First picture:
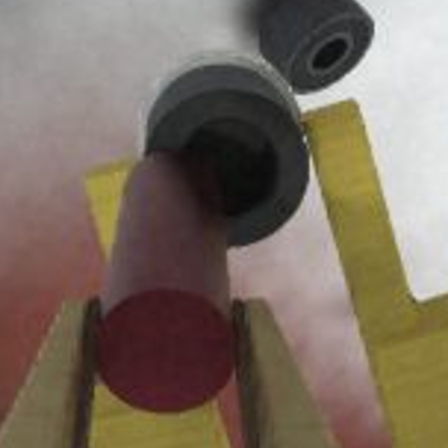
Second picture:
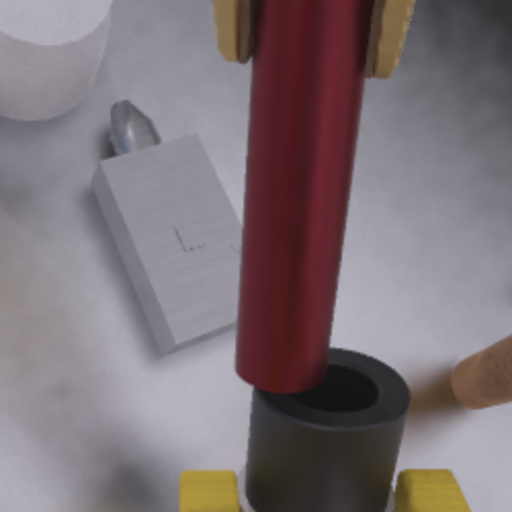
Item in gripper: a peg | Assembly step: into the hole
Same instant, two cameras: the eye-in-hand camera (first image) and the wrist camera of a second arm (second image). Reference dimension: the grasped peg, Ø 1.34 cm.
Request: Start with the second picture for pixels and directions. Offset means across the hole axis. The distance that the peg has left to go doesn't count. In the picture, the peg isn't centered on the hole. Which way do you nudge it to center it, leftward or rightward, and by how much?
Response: Rightward, 7.9 mm

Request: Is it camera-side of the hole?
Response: Yes.
